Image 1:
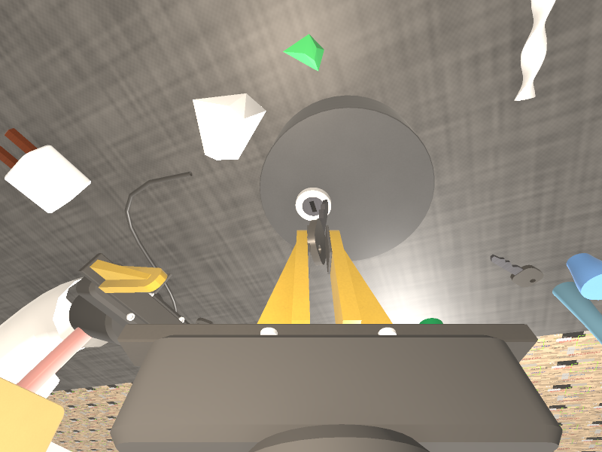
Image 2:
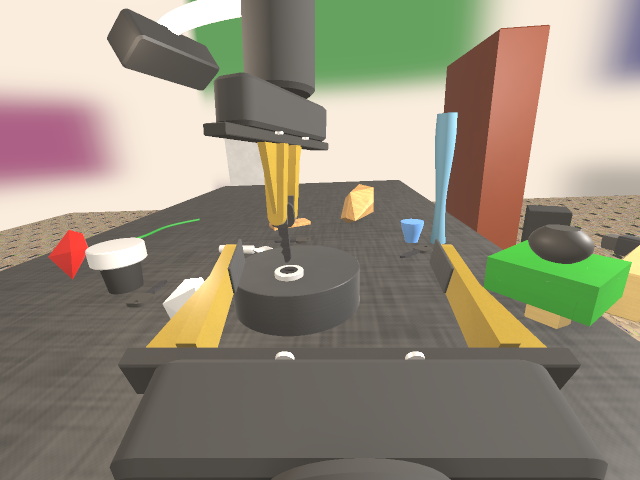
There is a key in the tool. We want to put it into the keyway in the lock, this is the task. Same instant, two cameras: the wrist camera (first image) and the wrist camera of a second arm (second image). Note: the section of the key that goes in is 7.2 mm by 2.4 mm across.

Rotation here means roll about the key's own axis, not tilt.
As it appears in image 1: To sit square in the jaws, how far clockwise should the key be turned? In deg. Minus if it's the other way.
16.9
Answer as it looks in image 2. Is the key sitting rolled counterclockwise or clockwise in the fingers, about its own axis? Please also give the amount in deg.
Counterclockwise, 16.9°
